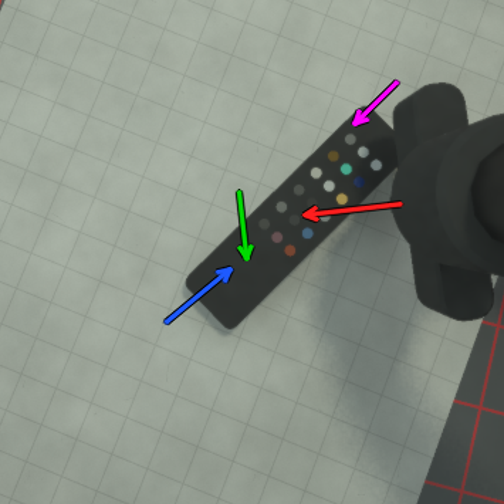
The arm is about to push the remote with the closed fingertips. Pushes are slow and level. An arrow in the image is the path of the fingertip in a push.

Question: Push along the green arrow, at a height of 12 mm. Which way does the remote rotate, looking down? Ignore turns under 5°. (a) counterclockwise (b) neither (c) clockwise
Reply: a
